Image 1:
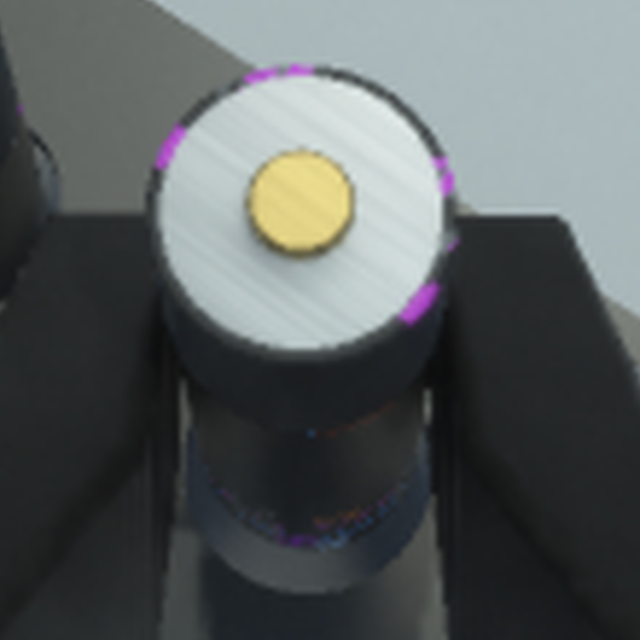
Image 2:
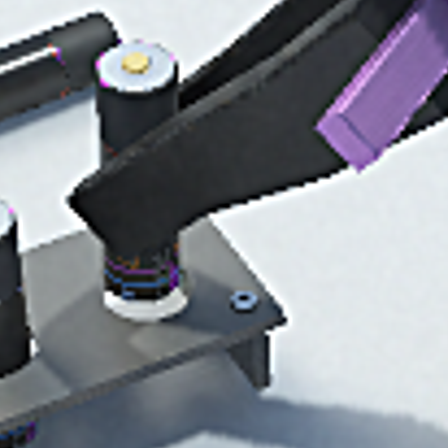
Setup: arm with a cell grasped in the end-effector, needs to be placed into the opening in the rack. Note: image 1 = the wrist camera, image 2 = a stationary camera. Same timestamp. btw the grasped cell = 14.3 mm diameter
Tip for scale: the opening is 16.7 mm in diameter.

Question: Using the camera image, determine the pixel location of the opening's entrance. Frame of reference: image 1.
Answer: [308, 464]
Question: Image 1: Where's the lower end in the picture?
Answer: [309, 438]
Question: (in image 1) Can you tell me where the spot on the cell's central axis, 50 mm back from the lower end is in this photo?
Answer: [301, 209]
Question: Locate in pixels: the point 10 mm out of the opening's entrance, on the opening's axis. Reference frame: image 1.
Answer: [308, 423]
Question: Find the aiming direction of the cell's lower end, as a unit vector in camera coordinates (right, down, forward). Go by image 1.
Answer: [0.03, 0.43, 0.90]
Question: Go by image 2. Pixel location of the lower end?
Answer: [142, 277]
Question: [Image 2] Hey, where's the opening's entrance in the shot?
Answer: [147, 289]
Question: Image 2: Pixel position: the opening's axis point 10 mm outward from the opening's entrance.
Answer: [144, 247]
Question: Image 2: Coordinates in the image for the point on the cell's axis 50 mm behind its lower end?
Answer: [136, 66]
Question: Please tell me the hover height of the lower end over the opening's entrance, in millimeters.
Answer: 2.4 mm
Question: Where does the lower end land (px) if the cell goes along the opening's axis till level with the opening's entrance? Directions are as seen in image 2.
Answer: [143, 287]
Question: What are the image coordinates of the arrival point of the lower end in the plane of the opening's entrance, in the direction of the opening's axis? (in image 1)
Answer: [309, 448]
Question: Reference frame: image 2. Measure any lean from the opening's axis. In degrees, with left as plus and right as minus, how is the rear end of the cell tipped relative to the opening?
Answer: -2.5°
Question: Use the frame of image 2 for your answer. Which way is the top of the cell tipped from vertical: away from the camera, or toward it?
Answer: toward
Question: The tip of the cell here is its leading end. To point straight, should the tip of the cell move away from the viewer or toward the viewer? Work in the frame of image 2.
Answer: toward
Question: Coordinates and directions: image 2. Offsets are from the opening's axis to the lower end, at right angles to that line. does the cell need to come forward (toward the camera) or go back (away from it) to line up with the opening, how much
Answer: forward, 0.6 mm
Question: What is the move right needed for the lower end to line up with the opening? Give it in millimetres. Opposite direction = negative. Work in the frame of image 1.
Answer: -0.1
